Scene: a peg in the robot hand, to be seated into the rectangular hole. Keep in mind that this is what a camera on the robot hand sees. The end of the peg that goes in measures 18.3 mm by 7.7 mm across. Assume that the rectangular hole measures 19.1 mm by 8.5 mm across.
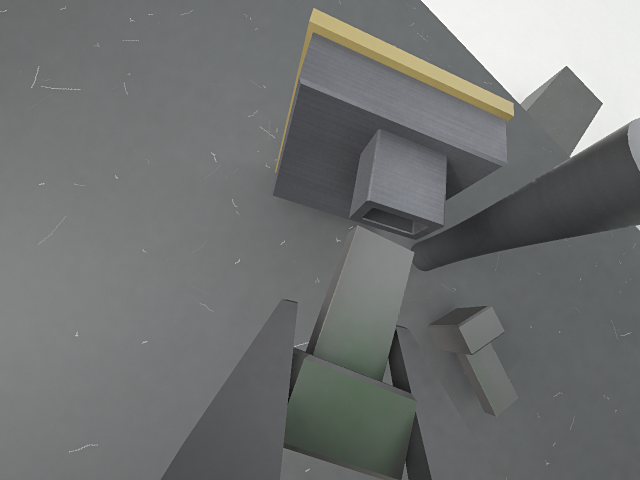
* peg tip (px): (380, 242)
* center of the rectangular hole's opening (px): (394, 222)
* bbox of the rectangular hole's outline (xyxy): [361, 208, 428, 234]
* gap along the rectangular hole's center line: 10.0 mm
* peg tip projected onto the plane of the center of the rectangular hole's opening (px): (384, 212)

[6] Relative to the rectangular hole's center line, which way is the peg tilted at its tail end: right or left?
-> left

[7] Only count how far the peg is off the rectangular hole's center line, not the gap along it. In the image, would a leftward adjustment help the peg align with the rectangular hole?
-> No

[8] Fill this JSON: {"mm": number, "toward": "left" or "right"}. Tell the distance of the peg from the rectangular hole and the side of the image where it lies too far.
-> {"mm": 3.4, "toward": "left"}

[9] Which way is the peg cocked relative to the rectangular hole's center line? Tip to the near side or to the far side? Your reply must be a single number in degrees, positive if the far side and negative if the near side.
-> 4

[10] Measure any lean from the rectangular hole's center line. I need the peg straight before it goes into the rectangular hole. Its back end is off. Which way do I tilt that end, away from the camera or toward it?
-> Away from the camera.

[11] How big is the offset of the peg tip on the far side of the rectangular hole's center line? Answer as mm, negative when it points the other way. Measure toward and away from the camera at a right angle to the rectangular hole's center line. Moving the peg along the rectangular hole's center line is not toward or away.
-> -6.2

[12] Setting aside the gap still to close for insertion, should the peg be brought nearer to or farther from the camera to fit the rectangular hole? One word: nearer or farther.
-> farther

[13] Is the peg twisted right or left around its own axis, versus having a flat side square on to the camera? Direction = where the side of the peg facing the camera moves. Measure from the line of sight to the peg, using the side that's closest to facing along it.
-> right
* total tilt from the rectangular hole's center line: 9°
